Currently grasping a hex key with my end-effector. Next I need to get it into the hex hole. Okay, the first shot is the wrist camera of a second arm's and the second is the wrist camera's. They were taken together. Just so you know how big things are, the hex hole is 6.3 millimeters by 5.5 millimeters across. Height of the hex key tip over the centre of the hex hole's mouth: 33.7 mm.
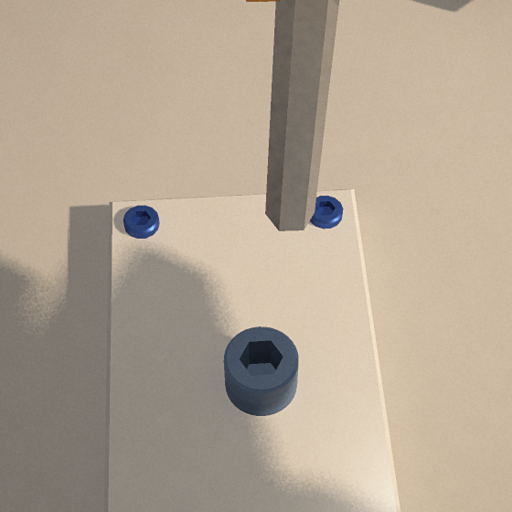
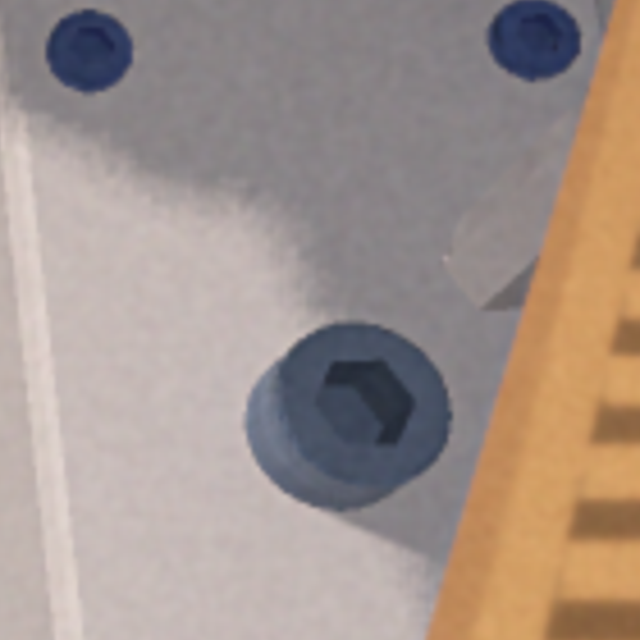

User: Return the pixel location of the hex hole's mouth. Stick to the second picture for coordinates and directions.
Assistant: (364, 402)
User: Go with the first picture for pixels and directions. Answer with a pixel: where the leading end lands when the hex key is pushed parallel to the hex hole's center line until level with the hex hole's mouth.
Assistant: (284, 352)
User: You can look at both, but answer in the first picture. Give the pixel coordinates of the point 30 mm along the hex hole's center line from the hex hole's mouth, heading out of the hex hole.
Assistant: (261, 239)
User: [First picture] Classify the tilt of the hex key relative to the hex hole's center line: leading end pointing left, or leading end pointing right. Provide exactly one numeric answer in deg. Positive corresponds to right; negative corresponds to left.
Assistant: -1
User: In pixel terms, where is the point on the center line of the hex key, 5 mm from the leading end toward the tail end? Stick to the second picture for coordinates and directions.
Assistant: (530, 234)
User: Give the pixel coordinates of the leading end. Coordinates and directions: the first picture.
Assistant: (289, 214)
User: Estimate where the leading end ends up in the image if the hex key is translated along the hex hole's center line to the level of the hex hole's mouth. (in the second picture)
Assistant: (312, 414)
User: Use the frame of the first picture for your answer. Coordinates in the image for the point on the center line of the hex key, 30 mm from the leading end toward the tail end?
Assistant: (305, 30)
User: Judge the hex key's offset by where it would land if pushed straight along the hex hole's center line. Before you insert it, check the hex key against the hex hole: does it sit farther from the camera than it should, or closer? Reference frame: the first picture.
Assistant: Farther
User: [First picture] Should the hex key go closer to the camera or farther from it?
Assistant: Closer
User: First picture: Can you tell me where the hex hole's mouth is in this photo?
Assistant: (261, 357)
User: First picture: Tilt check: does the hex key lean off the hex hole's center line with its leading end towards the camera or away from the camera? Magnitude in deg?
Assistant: away, 1 degree
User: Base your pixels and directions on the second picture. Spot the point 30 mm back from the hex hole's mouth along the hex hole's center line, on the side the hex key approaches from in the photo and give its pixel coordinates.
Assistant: (536, 269)
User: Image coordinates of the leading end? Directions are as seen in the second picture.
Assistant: (497, 264)
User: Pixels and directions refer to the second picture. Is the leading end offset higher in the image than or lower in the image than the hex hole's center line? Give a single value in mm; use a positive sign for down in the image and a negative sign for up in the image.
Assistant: 1
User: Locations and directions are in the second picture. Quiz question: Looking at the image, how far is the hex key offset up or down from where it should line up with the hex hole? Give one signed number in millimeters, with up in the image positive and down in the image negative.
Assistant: -1 mm
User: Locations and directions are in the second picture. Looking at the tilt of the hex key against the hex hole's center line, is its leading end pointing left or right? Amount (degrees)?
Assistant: right, 1 degree
